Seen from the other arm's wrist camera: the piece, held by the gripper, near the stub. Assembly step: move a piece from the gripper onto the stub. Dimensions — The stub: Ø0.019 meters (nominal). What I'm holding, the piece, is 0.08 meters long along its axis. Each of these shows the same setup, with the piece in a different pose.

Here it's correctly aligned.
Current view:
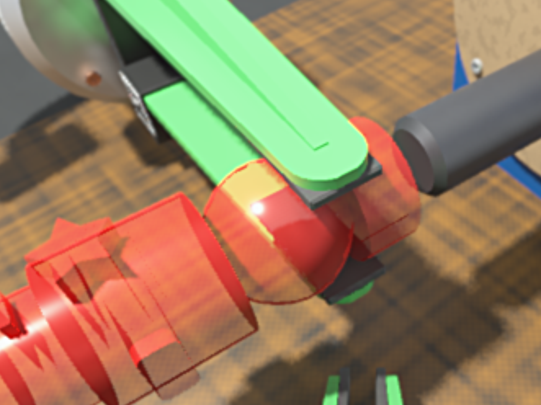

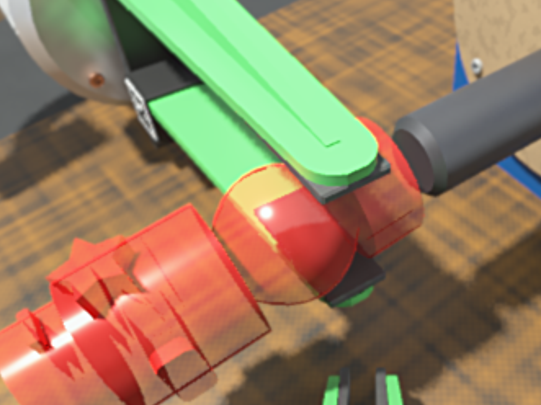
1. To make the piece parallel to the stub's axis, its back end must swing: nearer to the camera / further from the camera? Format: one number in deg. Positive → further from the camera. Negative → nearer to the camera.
-3.8
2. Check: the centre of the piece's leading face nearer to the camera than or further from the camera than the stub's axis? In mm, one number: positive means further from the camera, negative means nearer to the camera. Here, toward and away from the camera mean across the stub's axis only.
1.7
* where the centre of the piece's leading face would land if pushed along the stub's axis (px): (408, 162)
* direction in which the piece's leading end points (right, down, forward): [0.81, -0.53, 0.24]
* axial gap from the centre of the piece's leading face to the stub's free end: 6.2 mm

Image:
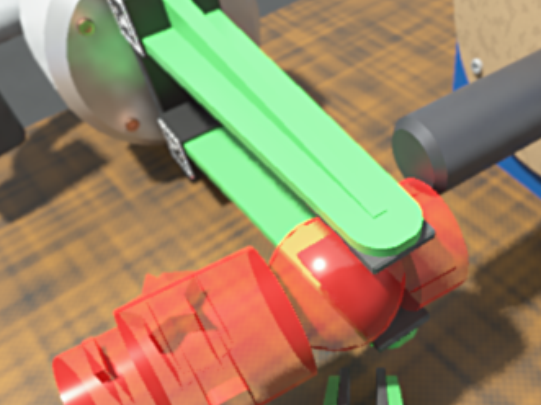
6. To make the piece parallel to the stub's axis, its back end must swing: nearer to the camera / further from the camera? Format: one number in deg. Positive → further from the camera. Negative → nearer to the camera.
-0.8
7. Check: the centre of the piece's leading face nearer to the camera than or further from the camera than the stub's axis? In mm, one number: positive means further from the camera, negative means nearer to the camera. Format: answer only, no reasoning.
6.0
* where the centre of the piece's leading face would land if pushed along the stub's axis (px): (435, 230)
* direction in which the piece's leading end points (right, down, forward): [0.84, -0.44, 0.30]
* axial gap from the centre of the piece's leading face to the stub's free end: 1.2 mm
